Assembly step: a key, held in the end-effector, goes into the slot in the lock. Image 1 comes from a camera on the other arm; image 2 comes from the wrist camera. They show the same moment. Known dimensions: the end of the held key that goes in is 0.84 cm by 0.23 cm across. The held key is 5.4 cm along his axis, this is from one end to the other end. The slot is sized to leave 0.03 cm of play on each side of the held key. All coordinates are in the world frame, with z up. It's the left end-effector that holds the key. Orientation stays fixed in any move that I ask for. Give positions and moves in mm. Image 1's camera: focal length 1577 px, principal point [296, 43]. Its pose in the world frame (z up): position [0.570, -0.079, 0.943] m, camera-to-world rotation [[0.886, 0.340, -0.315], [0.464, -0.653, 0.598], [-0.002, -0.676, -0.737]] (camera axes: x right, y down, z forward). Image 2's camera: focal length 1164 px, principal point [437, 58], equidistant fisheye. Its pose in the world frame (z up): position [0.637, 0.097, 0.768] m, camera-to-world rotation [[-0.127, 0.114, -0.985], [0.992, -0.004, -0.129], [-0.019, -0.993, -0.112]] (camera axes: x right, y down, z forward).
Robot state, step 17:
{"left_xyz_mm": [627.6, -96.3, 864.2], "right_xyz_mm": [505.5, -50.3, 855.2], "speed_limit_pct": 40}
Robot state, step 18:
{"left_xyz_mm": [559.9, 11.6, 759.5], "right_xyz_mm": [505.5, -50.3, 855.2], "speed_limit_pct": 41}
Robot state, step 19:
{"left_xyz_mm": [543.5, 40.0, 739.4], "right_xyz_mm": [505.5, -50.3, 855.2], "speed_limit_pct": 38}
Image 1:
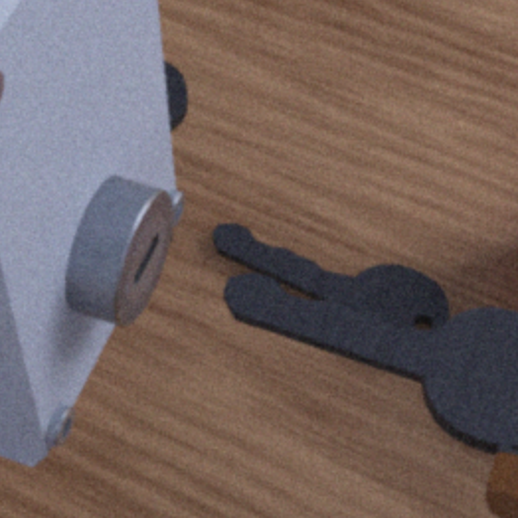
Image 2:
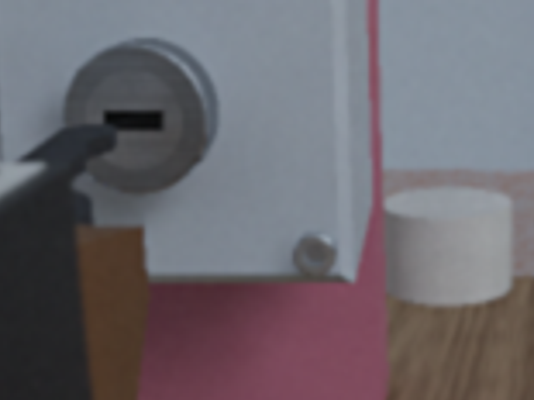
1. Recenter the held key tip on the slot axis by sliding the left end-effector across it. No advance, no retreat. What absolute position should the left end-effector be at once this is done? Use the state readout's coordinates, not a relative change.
[543.4, 41.1, 738.7]
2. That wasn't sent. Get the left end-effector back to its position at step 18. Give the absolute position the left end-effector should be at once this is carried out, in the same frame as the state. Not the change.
[559.9, 11.6, 759.5]
